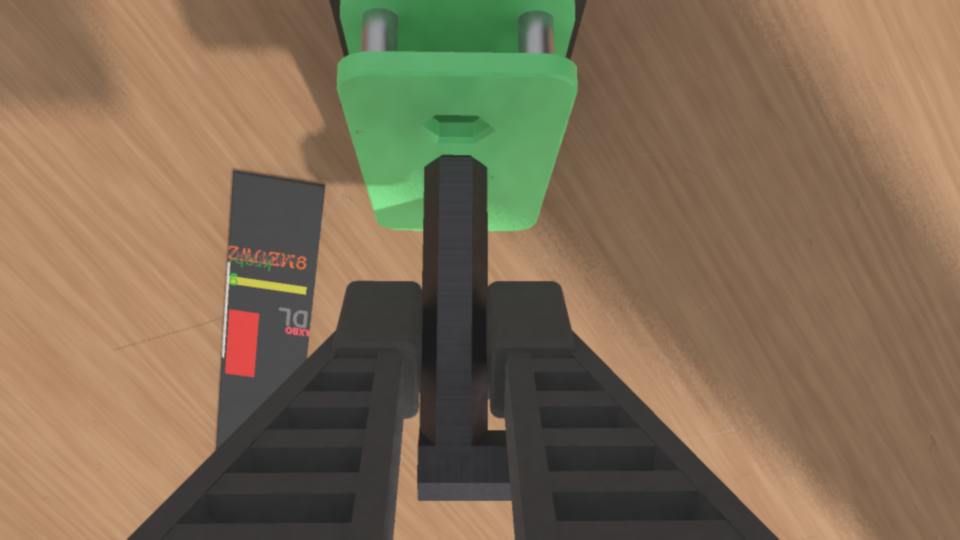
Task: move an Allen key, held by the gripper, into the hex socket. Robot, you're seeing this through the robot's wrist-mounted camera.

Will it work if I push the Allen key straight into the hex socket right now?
Yes. It's lined up and straight, so push it straight in.
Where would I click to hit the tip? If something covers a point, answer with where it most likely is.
x=456, y=163
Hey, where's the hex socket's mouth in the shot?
x=456, y=129
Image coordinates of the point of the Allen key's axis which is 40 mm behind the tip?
x=453, y=438
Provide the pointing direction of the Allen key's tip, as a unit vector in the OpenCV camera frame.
[0.00, -0.97, 0.24]
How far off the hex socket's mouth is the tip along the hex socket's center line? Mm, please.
5 mm
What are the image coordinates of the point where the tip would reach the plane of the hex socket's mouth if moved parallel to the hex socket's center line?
x=456, y=130
